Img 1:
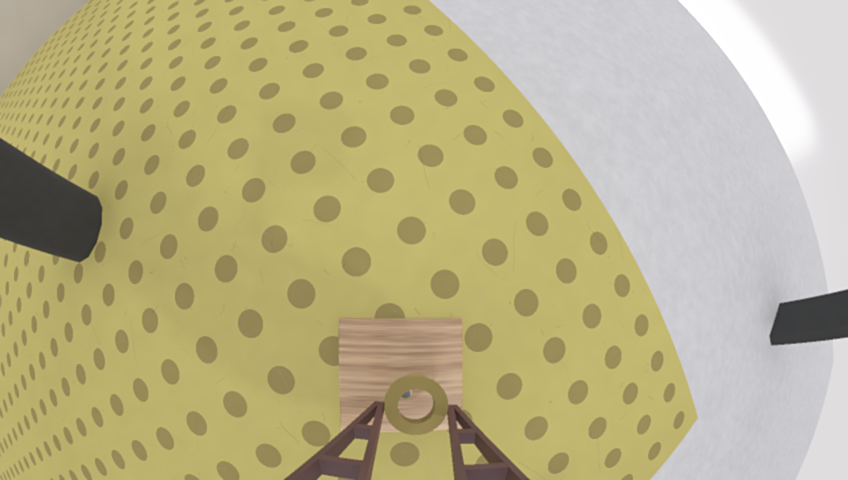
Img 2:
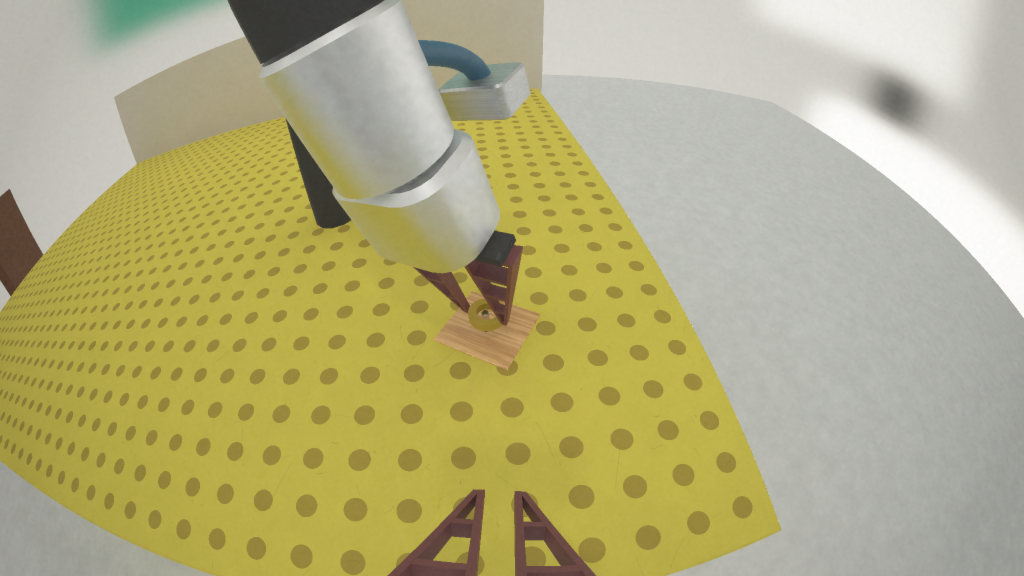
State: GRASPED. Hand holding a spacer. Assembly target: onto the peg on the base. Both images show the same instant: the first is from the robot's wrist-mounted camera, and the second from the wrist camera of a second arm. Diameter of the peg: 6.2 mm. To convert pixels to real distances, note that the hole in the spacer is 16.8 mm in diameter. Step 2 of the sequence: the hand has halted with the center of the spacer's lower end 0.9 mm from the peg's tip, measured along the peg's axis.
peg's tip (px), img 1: [405, 393]
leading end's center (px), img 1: [415, 402]
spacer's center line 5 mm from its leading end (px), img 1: [416, 405]
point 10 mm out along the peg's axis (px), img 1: [406, 399]
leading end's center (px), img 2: [487, 317]
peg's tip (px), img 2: [485, 312]
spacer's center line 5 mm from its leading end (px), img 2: [487, 312]
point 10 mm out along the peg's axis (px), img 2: [484, 303]
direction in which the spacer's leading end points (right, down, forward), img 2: [0.00, 0.74, 0.68]
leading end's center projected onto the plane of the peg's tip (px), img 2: [487, 318]
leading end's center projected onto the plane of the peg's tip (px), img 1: [415, 402]
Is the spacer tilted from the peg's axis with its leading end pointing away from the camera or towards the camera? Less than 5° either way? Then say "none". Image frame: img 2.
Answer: none
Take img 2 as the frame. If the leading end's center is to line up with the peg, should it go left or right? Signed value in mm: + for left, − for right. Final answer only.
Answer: 1.5
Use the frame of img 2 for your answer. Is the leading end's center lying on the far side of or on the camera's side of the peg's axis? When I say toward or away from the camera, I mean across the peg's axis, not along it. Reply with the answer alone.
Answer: camera's side
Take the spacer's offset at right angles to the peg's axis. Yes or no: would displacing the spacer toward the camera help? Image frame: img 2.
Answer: No
